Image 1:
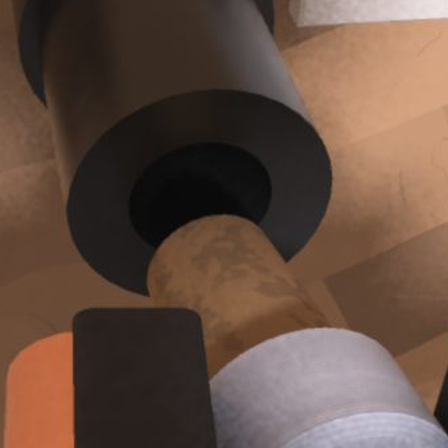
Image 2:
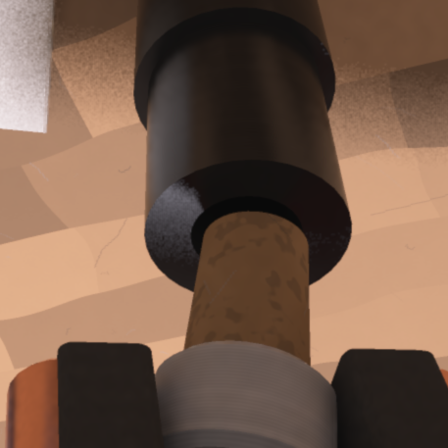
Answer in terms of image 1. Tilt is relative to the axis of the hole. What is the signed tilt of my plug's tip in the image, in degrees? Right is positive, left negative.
-8.0°
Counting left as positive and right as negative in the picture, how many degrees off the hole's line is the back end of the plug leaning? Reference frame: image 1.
-8.0°
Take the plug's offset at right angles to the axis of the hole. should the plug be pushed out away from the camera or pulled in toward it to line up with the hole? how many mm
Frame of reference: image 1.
pulled in toward the camera, 3.3 mm
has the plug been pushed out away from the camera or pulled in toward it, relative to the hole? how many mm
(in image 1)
pushed out away from the camera, 3.3 mm
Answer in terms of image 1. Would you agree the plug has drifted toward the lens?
No
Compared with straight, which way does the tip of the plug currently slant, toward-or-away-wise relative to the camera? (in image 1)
Away from the camera
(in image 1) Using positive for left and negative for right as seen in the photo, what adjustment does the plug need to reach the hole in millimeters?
-1.0 mm
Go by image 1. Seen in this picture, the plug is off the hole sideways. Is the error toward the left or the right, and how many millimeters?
Toward the left, 1.0 mm
